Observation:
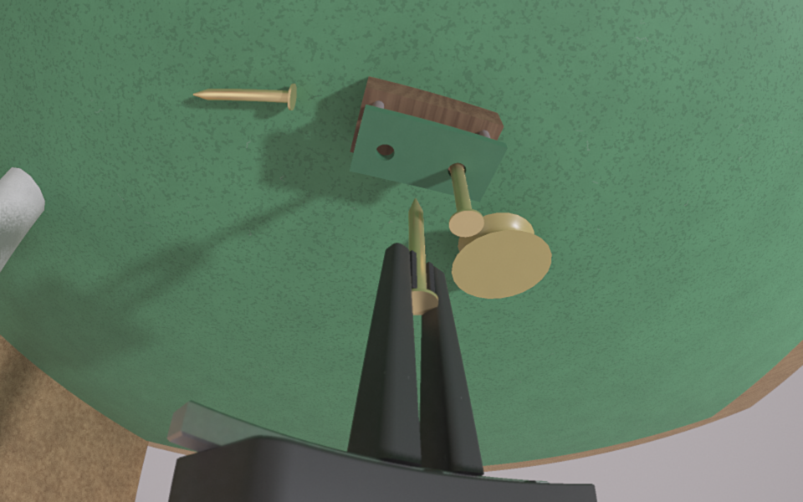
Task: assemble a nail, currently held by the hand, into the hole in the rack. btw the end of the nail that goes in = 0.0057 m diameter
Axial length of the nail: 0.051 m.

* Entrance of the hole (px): (385, 152)
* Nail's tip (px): (415, 198)
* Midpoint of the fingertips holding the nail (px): (415, 261)
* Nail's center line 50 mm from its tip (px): (417, 299)
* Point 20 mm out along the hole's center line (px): (382, 180)
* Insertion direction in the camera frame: [0.00, -0.71, 0.70]
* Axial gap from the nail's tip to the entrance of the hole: 13 mm
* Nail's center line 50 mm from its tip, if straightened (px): (417, 299)
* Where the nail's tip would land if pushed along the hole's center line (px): (414, 180)

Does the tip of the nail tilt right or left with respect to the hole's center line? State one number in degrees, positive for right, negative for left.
0

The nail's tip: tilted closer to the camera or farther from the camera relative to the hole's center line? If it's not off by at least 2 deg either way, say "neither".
neither

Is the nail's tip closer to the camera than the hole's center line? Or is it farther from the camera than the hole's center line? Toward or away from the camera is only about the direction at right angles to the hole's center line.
Farther

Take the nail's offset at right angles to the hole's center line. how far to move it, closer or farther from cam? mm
closer, 14 mm
